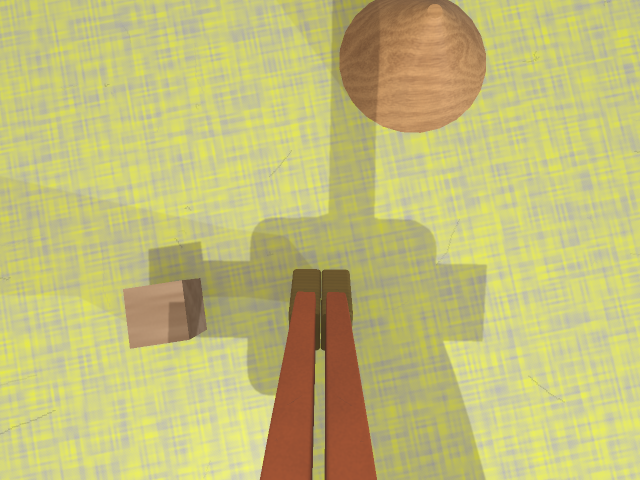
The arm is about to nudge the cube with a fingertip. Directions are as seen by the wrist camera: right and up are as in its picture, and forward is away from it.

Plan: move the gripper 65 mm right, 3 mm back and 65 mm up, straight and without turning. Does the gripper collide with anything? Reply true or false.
false

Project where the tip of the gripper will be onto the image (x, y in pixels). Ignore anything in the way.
[500, 111]

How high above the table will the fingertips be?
13 mm

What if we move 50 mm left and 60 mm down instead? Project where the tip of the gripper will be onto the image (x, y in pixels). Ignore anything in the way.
[186, 448]

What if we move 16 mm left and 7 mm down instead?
[278, 306]

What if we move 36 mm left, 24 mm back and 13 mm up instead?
[204, 256]
